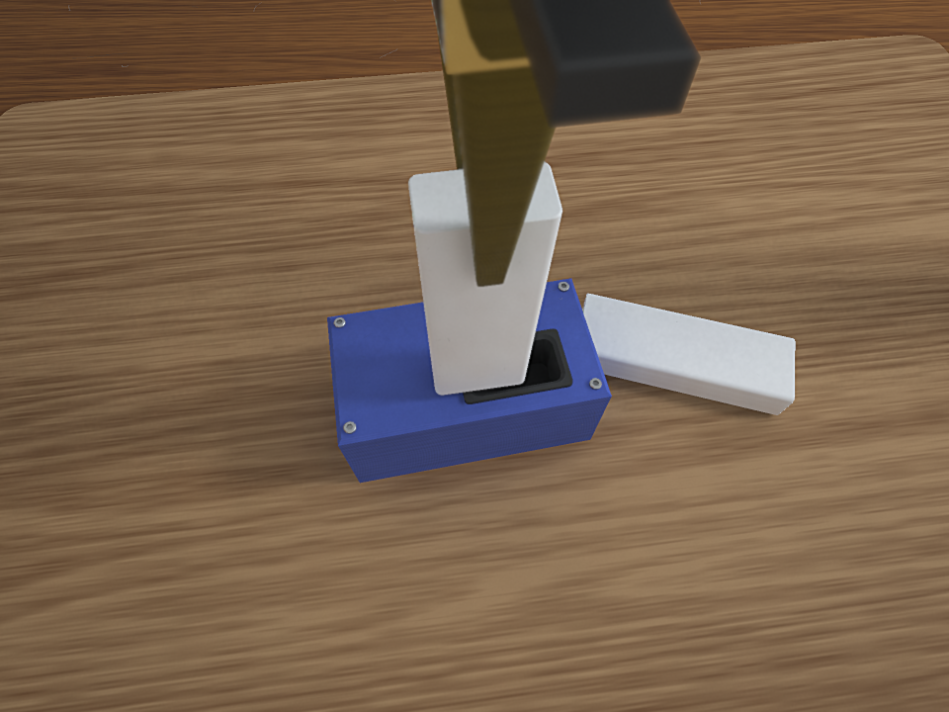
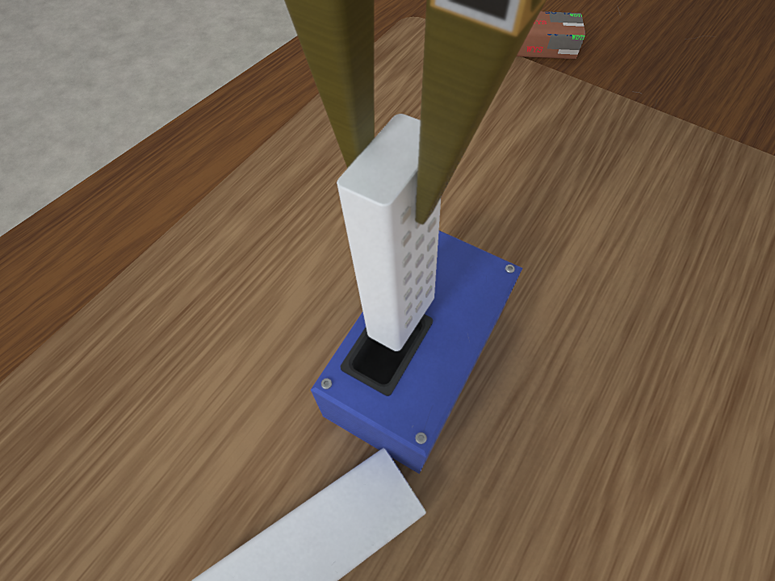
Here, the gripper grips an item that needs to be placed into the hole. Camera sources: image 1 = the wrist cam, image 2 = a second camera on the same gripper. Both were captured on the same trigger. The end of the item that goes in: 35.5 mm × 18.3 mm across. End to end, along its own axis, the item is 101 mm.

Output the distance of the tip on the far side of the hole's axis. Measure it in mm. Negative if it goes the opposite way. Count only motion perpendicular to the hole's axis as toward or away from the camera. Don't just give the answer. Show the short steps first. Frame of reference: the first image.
The first image: tip at (477, 368), hole at (512, 364)
The second image: tip at (401, 314), hole at (387, 342)
Let g be the gap along the axis, d the offset away from the first image's camera, and s the offset to the right in the first image
s ≈ -14.0 mm
In the first image it looks -3.5 mm out along the axis: 0.48 g + 0.88 d + 0.05 s = -3.5
In the second image it looks 13.4 mm out along the axis: 0.39 g - 0.65 d - 0.65 s = 13.4
Solving: g = 3.0 mm, d = -4.8 mm
Answer: -4.8
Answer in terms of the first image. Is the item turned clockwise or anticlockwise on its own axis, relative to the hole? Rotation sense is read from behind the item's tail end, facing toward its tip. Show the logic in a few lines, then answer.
Across its tip, its midline runs from (434, 374) to (520, 363)
Matched to the hole, that would run from (434, 376) to (519, 361)
So it's rolled about 2° clockwise
Answer: clockwise
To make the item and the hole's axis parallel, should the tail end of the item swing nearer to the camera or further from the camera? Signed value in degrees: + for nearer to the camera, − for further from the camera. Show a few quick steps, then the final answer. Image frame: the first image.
Tip at (477, 368)
50 mm back along its center line: (480, 304)
If it were straight, that would be at (478, 296)
The difference has a component of 7.2 px nearer to the camera
At about 2.58 px/mm, that's 7.2 / 2.58 = 2.8 mm
Its tail end leans asin(2.8 / 50) = 3° that way, so its tip points further from the camera
Answer: -3
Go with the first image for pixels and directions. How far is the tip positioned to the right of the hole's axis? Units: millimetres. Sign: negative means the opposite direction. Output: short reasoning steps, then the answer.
Tip at (477, 368), hole at (512, 364)
Gap along the axis ≈ 3.0 mm
Pushed straight in, it lands at (477, 372)
Its miss has a component of 34.7 px to the left
Scale that way ≈ 2.48 px/mm
Offset = 34.7 / 2.48 = 14.0 mm
Answer: -14.0
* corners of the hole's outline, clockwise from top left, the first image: (463, 350), (551, 336), (563, 378), (472, 394)
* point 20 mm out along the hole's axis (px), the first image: (515, 339)
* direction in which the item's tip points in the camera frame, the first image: [-0.01, 0.43, 0.90]
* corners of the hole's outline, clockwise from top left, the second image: (388, 303), (424, 321), (386, 386), (348, 365)
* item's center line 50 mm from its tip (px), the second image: (398, 255)
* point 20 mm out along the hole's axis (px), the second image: (387, 325)
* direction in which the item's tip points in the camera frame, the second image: [0.05, 0.51, 0.86]
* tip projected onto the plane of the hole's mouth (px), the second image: (401, 317)
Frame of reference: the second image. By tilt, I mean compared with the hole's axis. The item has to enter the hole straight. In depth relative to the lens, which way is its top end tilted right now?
Away from the lens
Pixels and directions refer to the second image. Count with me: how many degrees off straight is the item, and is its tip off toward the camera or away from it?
2 degrees, toward the camera.
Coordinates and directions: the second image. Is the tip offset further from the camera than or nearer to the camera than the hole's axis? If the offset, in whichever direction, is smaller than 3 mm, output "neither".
further
